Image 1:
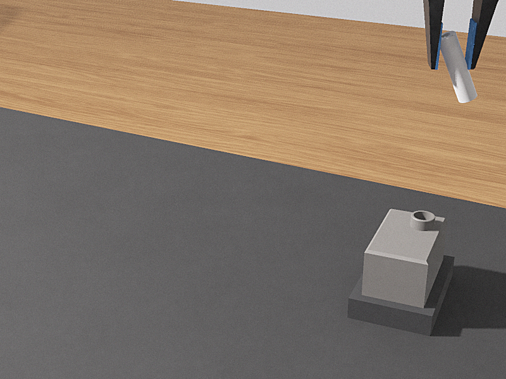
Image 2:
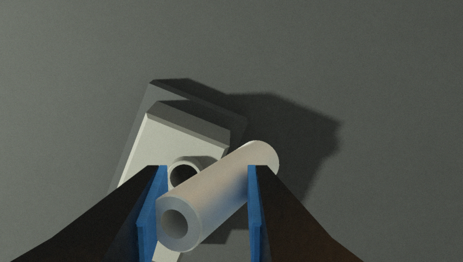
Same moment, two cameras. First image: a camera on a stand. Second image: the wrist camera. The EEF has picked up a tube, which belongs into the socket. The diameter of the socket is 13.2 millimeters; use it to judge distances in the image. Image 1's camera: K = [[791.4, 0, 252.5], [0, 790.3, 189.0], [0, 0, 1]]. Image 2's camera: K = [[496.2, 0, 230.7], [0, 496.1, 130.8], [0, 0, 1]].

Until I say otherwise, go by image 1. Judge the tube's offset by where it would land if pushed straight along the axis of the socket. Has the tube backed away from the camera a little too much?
Yes
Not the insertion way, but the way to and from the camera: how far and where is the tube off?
37 mm too far from the camera
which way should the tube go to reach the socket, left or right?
left
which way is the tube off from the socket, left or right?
right
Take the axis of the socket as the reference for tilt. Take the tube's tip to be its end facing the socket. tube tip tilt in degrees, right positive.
23
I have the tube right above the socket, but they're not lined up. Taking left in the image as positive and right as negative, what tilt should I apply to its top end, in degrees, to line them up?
-23°
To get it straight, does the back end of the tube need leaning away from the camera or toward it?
Away from the camera
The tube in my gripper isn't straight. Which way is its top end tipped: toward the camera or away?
Toward the camera.
